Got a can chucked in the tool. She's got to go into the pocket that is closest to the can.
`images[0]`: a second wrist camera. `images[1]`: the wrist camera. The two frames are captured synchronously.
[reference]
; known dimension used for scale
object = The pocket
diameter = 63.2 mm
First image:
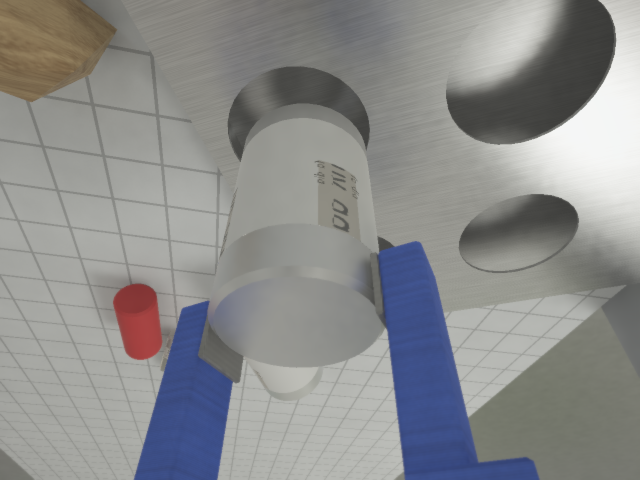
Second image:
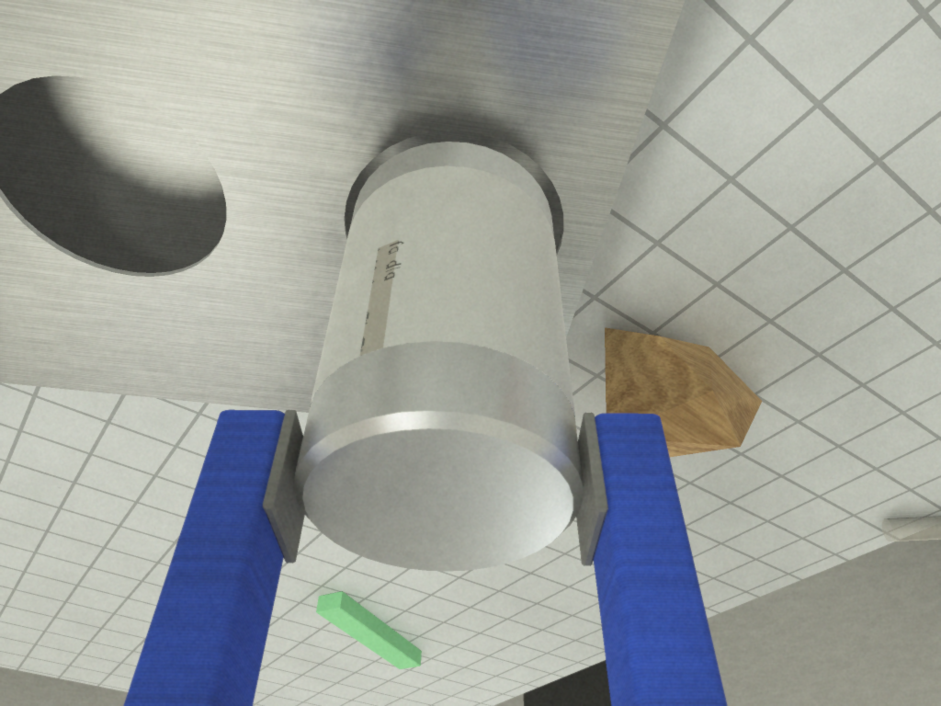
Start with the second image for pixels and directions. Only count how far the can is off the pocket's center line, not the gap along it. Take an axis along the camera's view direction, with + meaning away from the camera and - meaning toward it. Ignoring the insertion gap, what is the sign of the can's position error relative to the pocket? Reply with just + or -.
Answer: -
